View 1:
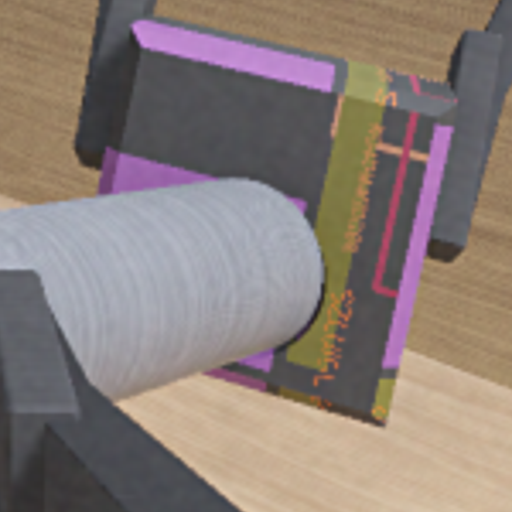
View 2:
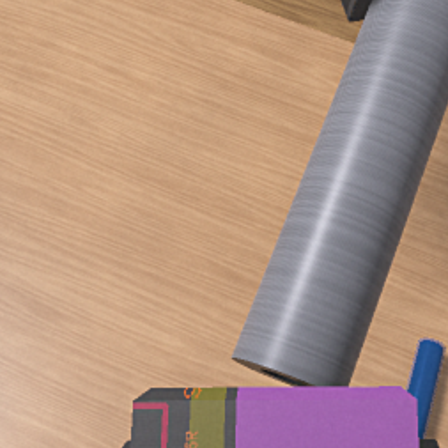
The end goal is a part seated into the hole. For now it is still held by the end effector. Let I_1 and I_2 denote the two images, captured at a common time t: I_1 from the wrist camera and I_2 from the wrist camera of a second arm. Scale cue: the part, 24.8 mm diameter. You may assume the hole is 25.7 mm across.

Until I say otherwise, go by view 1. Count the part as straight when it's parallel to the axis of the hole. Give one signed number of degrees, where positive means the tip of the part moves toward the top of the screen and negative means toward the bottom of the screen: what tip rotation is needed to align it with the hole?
5
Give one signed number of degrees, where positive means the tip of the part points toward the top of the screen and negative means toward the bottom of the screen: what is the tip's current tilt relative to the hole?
-5
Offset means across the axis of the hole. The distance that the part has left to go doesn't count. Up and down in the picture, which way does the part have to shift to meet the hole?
Down
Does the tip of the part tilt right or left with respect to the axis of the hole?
Right
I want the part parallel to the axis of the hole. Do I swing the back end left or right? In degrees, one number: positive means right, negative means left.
20
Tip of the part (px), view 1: x=240, y=263
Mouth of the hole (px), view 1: x=237, y=273
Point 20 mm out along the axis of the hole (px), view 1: x=227, y=307
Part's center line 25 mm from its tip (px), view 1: x=164, y=282
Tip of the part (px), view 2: x=287, y=379
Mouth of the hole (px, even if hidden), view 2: x=288, y=403
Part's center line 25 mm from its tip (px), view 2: x=328, y=268
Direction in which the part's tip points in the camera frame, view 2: [-0.35, 0.90, -0.27]
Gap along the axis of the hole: 5 mm
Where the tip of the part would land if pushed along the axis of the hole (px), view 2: x=286, y=402
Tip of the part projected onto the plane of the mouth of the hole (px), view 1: x=242, y=256
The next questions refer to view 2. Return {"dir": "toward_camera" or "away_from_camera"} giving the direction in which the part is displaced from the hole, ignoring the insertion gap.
{"dir": "toward_camera"}
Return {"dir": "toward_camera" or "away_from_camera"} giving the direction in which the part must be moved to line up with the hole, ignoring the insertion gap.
{"dir": "away_from_camera"}
